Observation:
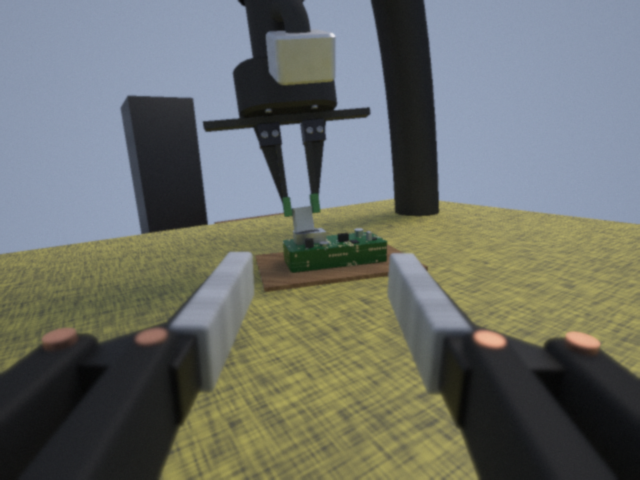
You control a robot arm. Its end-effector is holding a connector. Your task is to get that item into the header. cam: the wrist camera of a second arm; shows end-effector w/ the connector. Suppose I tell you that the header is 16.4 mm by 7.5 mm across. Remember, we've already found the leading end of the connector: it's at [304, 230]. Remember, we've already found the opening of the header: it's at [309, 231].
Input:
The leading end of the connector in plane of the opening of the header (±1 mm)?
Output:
Yes
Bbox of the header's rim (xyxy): [298, 229, 320, 233]
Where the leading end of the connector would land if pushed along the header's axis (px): [304, 231]
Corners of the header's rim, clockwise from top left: [298, 231], [317, 229], [320, 231], [300, 233]

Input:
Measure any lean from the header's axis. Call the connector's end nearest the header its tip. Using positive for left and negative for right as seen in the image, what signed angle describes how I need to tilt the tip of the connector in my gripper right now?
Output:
5°

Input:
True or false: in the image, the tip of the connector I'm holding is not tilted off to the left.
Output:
True

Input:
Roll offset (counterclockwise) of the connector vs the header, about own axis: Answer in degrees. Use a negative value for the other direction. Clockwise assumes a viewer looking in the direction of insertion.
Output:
+15

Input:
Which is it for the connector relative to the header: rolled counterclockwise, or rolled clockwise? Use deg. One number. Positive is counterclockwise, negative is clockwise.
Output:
+15

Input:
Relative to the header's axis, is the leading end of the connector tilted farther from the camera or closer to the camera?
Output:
Closer

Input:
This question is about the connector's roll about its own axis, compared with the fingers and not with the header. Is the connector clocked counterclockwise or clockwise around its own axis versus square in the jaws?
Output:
Counterclockwise

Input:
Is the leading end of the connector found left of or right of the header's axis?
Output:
Left
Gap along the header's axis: 0.7 mm
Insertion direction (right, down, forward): [0.04, 0.97, 0.24]
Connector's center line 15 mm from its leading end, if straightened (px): [303, 212]

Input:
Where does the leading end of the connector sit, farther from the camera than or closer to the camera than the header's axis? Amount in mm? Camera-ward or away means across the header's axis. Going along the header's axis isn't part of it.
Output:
Can't tell exactly from this view: somewhere between 14.0 mm closer and 2.0 mm farther. A closer look or another angle would help.
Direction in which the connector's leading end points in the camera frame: [0.13, 0.99, 0.10]
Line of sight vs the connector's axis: 86 degrees
